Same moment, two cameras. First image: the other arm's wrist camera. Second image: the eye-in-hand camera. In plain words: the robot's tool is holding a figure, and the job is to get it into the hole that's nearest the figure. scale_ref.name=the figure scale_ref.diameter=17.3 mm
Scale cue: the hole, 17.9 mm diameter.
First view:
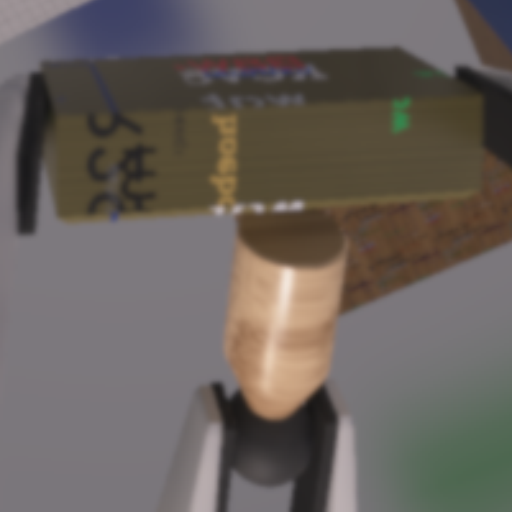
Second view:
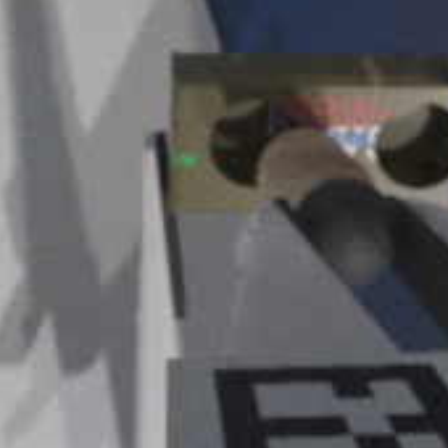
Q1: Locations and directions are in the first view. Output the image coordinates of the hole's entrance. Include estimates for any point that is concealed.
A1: (337, 170)

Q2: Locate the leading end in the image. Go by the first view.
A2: (292, 231)

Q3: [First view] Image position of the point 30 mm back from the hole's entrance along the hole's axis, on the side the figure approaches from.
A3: (334, 351)

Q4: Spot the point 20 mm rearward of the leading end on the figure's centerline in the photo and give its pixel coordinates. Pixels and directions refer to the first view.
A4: (278, 337)

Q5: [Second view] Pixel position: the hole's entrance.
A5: (255, 144)

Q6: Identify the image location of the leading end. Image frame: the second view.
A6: (304, 175)

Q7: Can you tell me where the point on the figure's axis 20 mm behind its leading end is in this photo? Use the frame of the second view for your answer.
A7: (322, 200)

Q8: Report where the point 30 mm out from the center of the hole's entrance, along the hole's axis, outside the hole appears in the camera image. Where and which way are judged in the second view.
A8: (268, 214)

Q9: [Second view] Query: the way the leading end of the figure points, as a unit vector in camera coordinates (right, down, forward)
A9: [-0.05, -0.06, 1.00]

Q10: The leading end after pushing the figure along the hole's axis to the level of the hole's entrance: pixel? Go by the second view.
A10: (299, 157)

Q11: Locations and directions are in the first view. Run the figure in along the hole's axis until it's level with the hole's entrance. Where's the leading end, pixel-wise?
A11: (292, 179)

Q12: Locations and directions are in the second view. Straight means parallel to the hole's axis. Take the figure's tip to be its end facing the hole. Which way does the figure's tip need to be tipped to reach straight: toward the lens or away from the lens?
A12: Toward the lens, by 11°.

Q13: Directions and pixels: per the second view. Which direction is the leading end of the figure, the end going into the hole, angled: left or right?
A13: left

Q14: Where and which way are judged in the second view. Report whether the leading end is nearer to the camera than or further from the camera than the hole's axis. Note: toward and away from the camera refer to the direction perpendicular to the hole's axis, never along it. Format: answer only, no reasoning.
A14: Further

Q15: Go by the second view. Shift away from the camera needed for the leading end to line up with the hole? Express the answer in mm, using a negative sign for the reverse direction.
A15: -4.6
